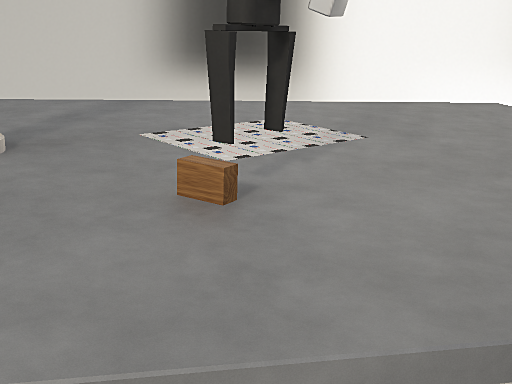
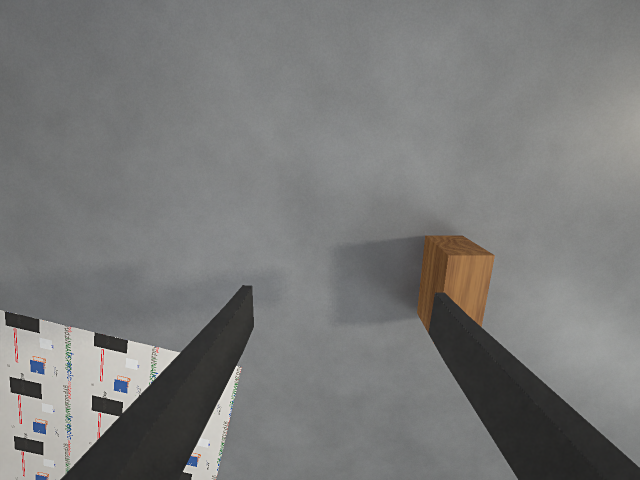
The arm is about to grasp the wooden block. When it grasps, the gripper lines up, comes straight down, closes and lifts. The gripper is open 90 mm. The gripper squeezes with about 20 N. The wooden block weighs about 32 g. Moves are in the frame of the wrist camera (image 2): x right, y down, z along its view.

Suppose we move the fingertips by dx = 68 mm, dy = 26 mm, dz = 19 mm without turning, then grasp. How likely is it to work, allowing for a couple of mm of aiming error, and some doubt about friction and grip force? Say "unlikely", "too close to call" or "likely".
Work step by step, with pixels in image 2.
Open fingertips: (379, 345) and (538, 351)
Their height above the table: 42 mm
Way in: clear.
Between the pads: nothing. They close 5 mm short of it.
Answer: unlikely

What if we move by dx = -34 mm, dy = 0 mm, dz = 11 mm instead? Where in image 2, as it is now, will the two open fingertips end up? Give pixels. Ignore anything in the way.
(194, 302) and (360, 308)

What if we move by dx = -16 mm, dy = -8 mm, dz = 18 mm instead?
(233, 286) and (391, 291)

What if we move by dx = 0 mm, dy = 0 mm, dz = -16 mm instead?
(245, 314) and (445, 322)

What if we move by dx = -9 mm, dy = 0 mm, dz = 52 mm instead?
(257, 289) and (388, 294)
